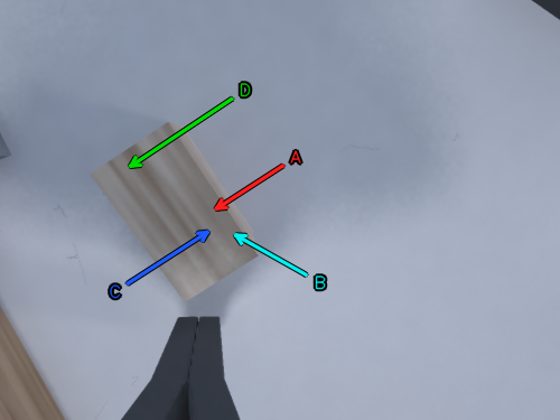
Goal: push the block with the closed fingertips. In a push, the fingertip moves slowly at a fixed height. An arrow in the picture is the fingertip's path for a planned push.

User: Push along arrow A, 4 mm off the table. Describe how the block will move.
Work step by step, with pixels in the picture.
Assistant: The push goes from (282, 165) to (216, 208).
In the picture, it goes mostly left.
The center of mass is at (183, 206). Projected to the push's height, it's at (187, 201).
The push's line passes below the center of mass.
Pushing left, below the center of mass, turns it clockwise.
Answer: It slides, and turns clockwise by about 35° (seen from above).
